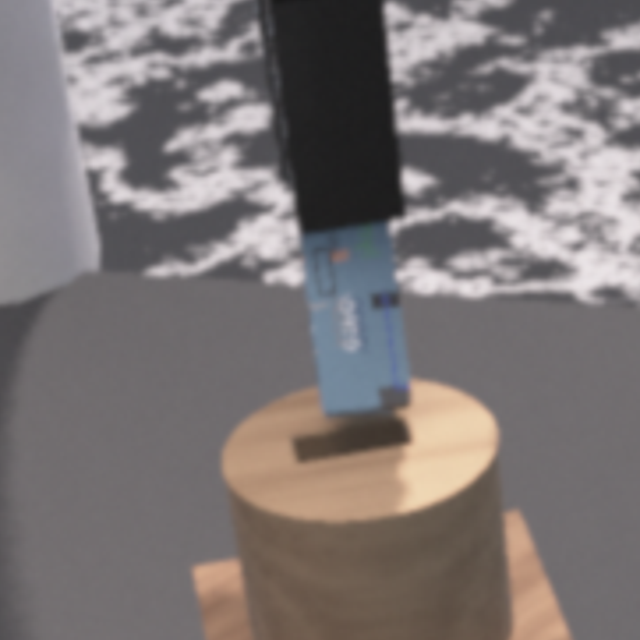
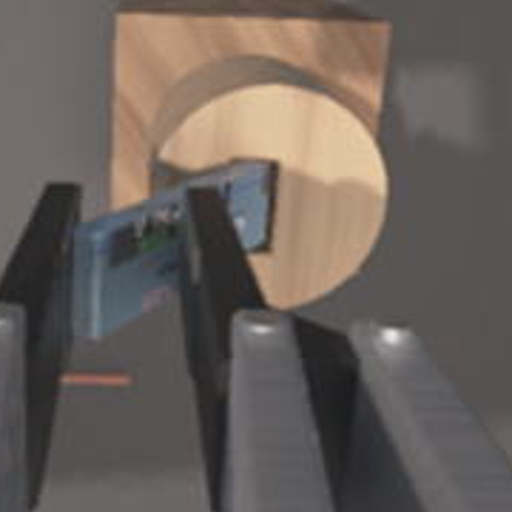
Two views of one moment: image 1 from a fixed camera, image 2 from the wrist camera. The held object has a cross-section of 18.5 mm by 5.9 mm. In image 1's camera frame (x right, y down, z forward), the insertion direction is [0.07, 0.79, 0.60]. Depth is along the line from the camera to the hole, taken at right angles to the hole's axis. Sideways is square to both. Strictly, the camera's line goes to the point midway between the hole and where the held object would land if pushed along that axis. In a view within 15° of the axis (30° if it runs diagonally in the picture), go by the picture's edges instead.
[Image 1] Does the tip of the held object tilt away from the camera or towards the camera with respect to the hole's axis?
Towards
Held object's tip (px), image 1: (367, 413)
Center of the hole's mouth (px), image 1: (351, 439)
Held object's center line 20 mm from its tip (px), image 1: (355, 316)
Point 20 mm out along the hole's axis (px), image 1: (339, 353)
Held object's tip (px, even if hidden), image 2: (257, 199)
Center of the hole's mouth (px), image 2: (252, 208)
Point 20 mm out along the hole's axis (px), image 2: (264, 239)
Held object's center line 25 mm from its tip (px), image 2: (205, 224)
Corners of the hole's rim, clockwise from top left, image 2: (232, 159), (280, 161), (271, 254), (225, 253)
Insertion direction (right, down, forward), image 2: [0.00, -0.33, 0.94]
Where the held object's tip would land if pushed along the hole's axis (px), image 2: (253, 191)
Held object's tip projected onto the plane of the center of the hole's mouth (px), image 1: (370, 436)
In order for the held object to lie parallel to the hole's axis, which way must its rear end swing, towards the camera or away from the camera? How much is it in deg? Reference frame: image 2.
18° away
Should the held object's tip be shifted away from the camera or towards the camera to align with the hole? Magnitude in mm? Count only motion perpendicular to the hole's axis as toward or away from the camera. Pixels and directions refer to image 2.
3.7 mm away
